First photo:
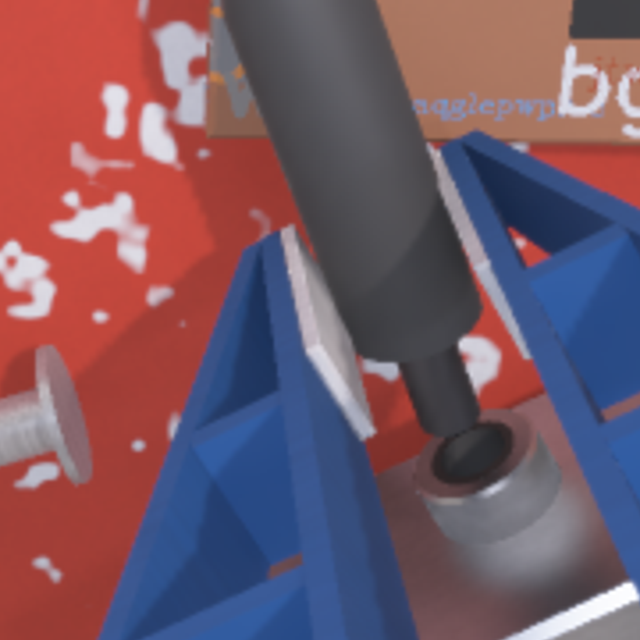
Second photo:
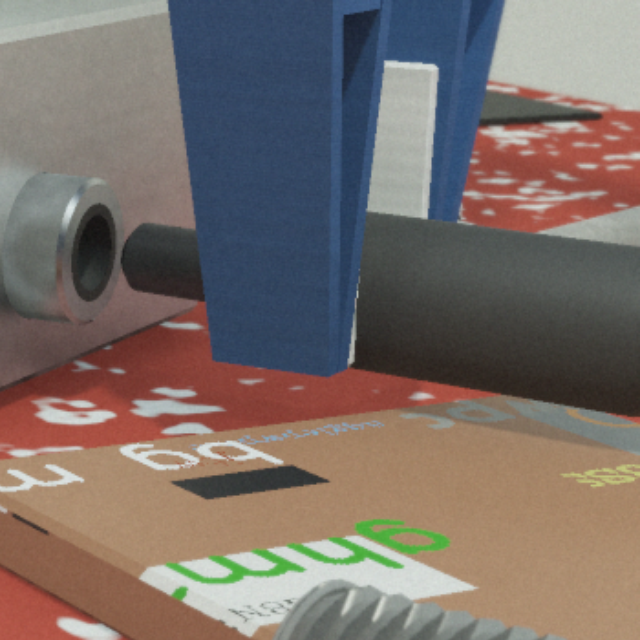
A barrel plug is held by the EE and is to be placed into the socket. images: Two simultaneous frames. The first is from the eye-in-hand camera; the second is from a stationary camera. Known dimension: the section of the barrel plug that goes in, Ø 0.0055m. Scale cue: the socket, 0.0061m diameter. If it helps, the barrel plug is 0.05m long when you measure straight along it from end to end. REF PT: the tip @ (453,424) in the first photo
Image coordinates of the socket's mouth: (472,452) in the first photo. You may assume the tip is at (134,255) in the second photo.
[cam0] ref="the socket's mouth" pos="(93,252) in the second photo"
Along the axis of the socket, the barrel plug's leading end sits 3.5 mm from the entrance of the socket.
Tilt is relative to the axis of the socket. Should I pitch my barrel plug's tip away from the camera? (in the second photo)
No.

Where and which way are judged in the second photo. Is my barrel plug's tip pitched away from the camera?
Yes.

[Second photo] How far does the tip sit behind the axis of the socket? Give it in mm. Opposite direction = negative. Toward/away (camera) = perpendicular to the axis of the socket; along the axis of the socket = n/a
0.1

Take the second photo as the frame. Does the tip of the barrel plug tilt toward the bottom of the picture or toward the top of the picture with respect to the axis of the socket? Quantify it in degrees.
up, 1.5°
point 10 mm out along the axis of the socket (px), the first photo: (421,367)
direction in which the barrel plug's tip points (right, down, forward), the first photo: [0.37, 0.87, 0.34]
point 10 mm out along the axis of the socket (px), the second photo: (208,266)
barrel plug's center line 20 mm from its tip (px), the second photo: (356,289)
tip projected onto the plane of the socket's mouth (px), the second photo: (94,250)
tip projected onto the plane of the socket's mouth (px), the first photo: (470,453)
